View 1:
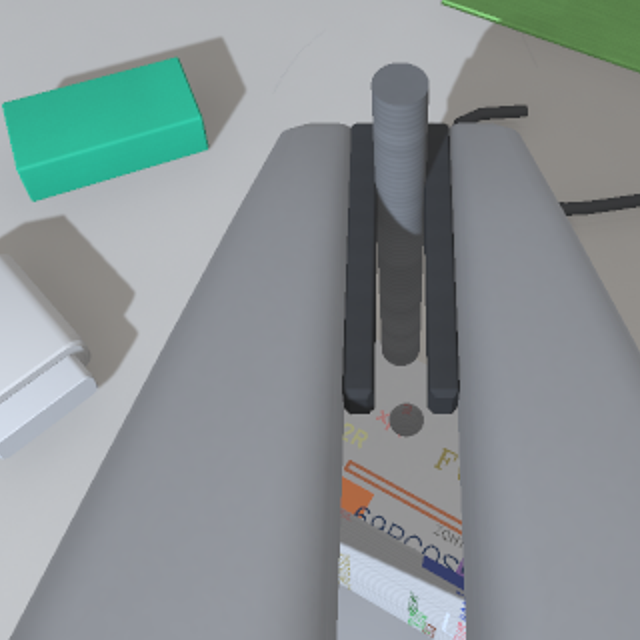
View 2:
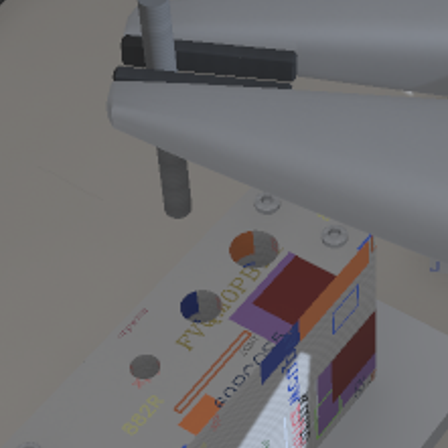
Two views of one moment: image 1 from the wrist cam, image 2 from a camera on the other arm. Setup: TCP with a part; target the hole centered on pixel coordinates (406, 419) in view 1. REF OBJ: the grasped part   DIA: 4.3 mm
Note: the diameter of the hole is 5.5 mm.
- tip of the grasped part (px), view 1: (400, 348)
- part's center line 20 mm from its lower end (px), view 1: (400, 253)
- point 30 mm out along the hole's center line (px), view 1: (414, 327)
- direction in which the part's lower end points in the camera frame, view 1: [-0.02, 0.61, 0.79]
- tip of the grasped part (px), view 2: (178, 208)
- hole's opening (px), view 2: (144, 366)
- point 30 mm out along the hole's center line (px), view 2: (124, 255)
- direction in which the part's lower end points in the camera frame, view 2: [0.02, 0.61, 0.79]
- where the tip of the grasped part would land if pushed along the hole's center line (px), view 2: (202, 381)
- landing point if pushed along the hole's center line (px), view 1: (392, 487)

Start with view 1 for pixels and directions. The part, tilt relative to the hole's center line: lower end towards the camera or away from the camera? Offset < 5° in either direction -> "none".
none

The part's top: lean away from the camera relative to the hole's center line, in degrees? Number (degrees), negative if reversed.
-1

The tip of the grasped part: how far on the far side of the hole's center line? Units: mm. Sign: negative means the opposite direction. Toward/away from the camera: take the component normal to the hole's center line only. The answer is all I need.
-10.8

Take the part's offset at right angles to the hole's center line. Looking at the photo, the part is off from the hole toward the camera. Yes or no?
Yes

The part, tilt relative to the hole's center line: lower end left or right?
right

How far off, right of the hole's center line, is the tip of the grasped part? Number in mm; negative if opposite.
-1.4
